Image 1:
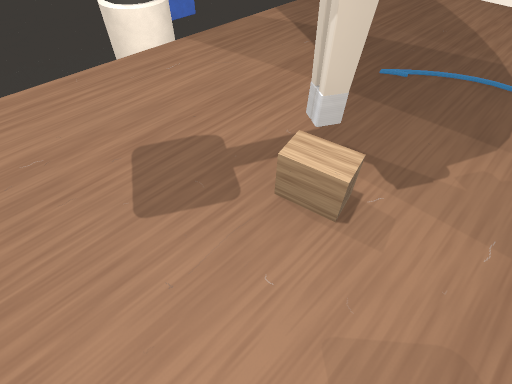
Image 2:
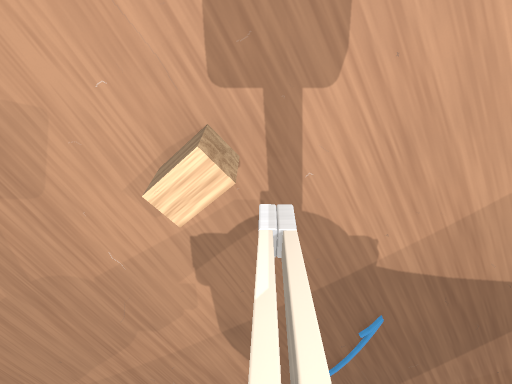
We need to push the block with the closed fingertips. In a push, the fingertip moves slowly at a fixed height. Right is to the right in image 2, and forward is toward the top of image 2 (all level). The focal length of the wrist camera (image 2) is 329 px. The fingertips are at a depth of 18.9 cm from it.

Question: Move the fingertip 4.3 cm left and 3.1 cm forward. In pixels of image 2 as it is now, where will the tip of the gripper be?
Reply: (196, 168)

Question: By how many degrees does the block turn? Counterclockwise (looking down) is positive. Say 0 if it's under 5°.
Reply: 49
